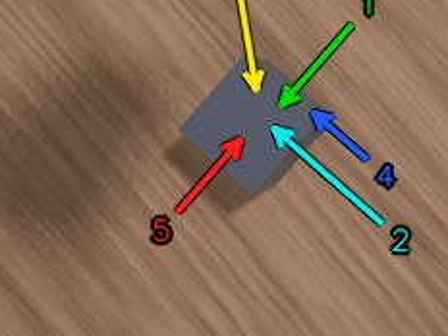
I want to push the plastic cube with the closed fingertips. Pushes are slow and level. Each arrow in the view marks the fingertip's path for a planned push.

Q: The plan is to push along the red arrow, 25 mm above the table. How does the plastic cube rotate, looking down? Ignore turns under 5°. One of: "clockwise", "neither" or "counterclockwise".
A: neither
